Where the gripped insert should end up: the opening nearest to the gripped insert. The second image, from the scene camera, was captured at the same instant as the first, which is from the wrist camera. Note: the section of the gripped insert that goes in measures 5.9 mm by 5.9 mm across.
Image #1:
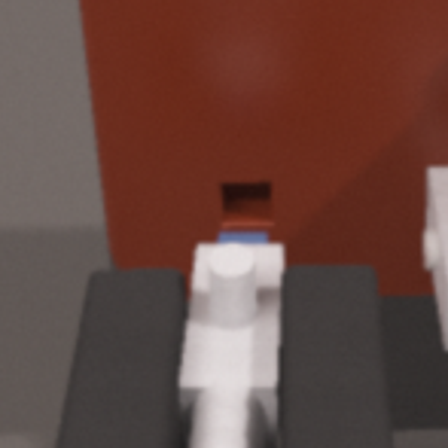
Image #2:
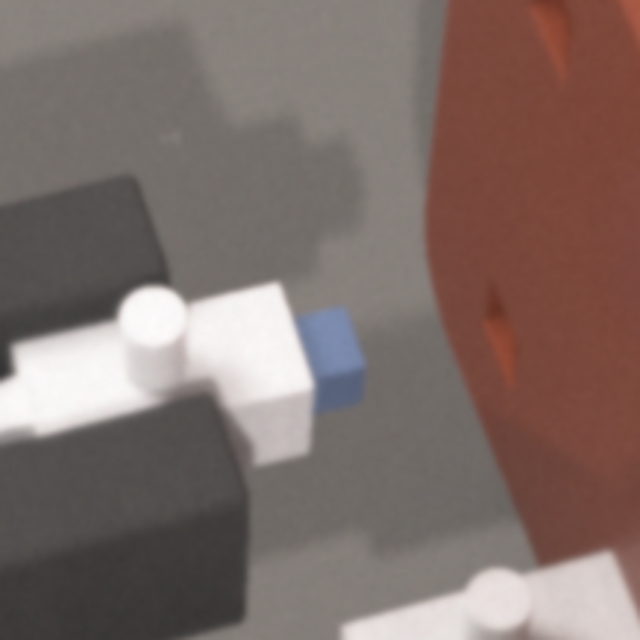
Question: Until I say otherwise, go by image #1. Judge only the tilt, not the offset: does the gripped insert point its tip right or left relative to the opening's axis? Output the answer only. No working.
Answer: Right
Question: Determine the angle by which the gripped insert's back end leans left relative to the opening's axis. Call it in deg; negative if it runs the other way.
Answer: +2
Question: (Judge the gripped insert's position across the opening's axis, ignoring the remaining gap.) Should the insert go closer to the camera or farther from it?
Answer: Farther
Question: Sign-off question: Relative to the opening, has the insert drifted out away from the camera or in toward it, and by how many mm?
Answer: In toward the camera, 3.0 mm
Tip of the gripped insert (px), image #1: (244, 251)
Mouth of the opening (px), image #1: (246, 204)
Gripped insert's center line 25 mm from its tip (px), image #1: (231, 408)
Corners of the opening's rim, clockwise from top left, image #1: (220, 184), (271, 183), (272, 223), (223, 224)
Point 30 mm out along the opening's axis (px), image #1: (240, 372)
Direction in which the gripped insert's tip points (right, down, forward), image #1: [0.01, -0.48, 0.88]
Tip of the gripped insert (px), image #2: (354, 354)
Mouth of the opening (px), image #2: (501, 333)
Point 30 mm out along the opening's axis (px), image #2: (153, 425)
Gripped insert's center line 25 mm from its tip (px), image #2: (55, 425)
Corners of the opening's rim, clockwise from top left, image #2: (490, 278), (518, 345), (511, 387), (484, 321)
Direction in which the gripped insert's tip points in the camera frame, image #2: [0.96, -0.23, 0.14]
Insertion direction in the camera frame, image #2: [0.95, -0.26, 0.15]
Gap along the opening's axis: 12.9 mm
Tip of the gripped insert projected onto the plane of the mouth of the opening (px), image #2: (504, 314)
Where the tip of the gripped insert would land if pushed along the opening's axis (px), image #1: (246, 186)
